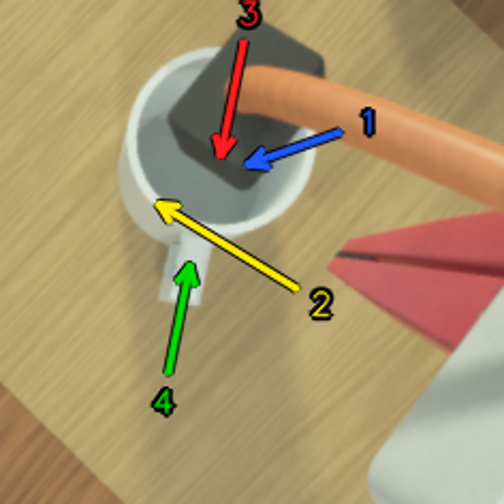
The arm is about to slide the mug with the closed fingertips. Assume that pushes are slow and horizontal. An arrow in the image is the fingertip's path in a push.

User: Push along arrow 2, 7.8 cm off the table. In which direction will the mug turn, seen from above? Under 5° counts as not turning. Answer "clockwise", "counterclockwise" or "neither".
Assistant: clockwise
